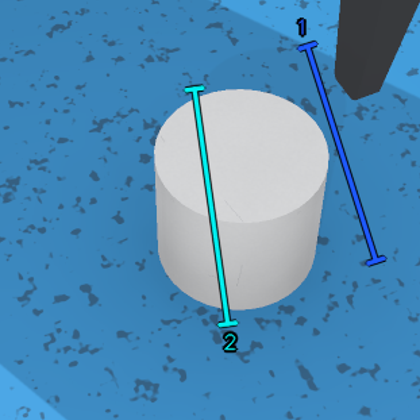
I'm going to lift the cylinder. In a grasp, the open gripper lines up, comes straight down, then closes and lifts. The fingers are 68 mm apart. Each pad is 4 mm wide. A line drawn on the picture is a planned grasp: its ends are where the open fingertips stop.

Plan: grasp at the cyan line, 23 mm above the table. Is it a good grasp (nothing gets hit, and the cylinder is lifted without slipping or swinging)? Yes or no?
Yes
